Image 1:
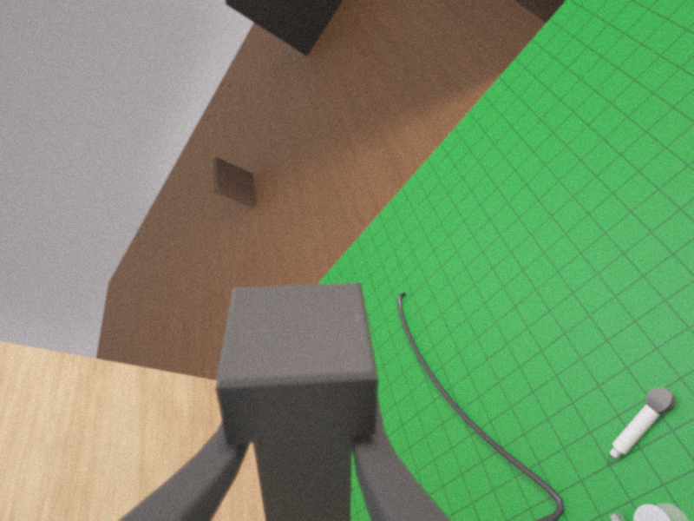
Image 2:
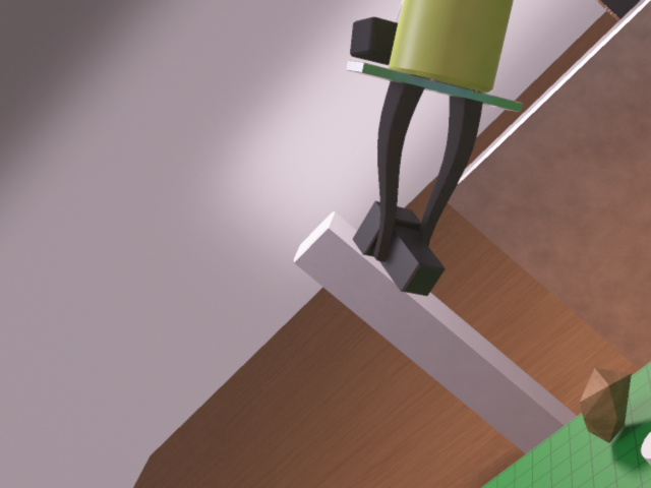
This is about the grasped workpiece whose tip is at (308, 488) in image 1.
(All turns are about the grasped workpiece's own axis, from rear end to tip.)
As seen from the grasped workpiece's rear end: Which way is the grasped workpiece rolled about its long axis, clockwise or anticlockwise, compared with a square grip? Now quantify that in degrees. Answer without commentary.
anticlockwise, 4°
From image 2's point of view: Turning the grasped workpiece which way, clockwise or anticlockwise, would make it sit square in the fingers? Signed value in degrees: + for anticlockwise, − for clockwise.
4
